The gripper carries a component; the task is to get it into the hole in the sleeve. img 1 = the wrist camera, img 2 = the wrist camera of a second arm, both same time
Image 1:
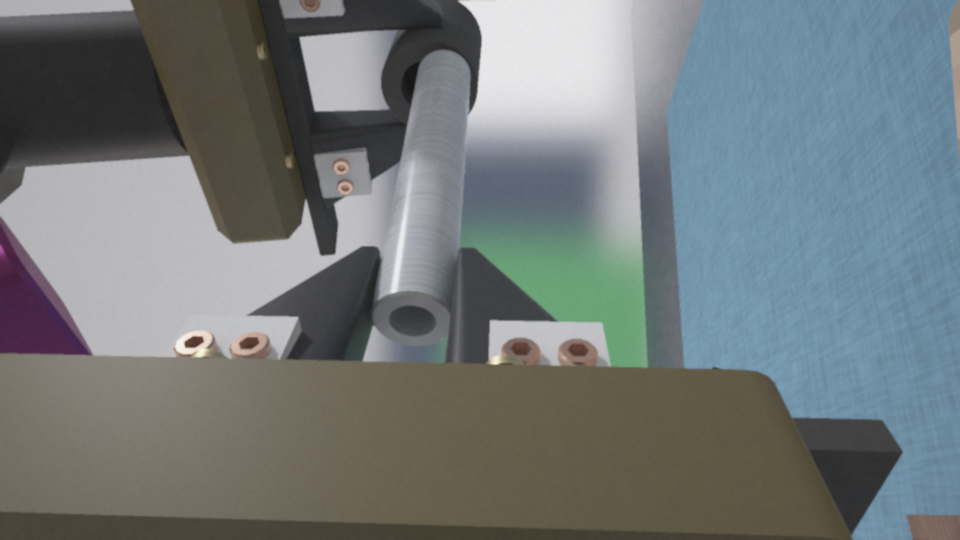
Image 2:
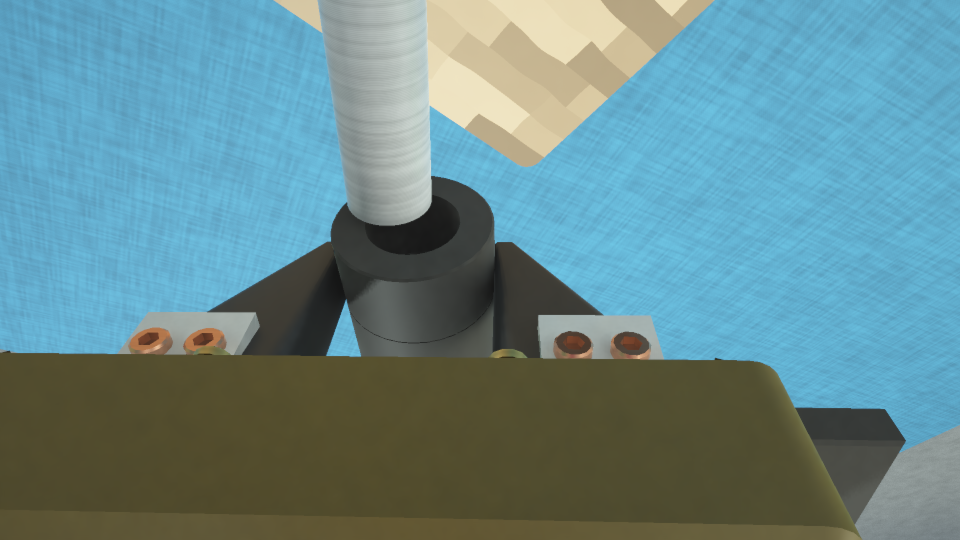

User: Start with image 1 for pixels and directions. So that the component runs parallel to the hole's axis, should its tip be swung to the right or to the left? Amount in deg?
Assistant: Right, 2°
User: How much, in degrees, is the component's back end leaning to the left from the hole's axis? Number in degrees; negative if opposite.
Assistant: -2
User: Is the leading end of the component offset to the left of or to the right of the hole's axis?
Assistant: Right
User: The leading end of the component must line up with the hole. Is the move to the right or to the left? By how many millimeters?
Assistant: Left, 4 mm
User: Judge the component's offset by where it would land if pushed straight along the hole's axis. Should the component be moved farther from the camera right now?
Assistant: Yes
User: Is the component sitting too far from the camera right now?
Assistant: No
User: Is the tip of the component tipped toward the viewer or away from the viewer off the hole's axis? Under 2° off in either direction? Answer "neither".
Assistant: Toward
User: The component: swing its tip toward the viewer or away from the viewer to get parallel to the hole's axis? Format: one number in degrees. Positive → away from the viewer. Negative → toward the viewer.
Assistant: 3
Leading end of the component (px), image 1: (444, 75)
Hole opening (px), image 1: (429, 87)
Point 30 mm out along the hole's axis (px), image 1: (418, 136)
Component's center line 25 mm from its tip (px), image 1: (438, 119)
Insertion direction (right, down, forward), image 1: [0.04, -0.66, 0.75]
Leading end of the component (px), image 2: (389, 199)
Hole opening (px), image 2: (412, 222)
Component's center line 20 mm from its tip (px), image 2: (381, 100)
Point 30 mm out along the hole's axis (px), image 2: (392, 66)
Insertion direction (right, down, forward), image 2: [0.02, 0.71, 0.70]
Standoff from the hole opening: 1 mm
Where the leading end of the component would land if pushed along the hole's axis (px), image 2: (390, 205)
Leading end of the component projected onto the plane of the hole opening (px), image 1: (444, 73)
